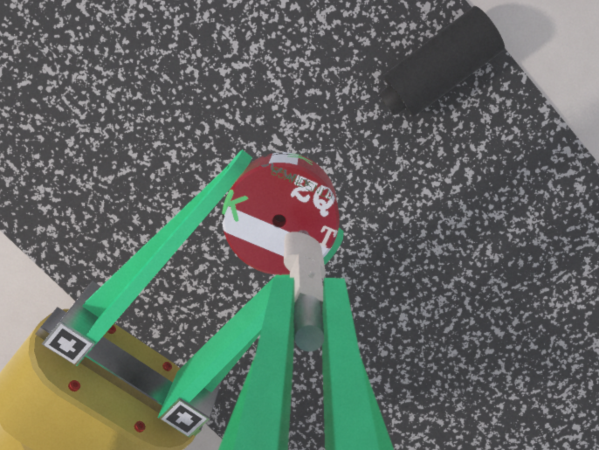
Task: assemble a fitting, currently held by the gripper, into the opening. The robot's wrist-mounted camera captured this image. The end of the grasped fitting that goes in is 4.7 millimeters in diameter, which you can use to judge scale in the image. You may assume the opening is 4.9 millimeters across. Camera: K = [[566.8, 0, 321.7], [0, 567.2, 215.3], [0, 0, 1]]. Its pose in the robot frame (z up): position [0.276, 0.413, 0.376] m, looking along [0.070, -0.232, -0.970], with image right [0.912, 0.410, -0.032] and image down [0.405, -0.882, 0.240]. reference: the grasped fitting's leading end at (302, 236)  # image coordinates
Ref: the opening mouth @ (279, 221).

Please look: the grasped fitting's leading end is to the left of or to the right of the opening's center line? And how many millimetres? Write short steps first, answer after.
Tip at (302, 236), opening at (279, 221)
Gap along the axis ≈ 9.0 mm
Pushed straight in, it lands at (303, 228)
Its miss has a component of 24.5 px right
Scale that way ≈ 2.77 px/mm
Offset = 24.5 / 2.77 = 8.8 mm
Answer: Right, 8.8 mm
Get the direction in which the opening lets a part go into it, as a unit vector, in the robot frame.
[-0.06, 0.01, -1.00]
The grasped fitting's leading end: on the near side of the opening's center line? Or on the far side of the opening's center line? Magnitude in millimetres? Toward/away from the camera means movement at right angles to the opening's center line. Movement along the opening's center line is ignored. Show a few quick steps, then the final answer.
Tip at (302, 236), opening at (279, 221)
Gap along the axis ≈ 9.0 mm
Pushed straight in, it lands at (303, 228)
Its miss has a component of 4.4 px to the far side
Scale that way ≈ 2.66 px/mm
Offset = 4.4 / 2.66 = 1.7 mm
Answer: Far side, 1.7 mm
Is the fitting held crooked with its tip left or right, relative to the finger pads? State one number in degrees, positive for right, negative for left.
-2
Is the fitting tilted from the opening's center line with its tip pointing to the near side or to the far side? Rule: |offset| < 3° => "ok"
ok
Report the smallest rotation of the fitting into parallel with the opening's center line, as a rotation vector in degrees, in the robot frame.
[1, -2, 0]
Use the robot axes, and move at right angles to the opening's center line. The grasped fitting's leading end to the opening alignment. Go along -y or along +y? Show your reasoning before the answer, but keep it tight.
Move right ≈ -8.8 mm, along [0.96, 0.28, -0.05]
Move to the far side ≈ -1.7 mm, along [0.28, -0.96, -0.02]
y: -8.8 × 0.28 + -1.7 × -0.96 = -0.8 mm
Answer: -y
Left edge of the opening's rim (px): (272, 220)
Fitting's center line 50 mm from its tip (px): (306, 294)
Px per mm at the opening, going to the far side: 2.7
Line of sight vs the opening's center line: 16°
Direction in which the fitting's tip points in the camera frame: [-0.05, -0.27, 0.96]
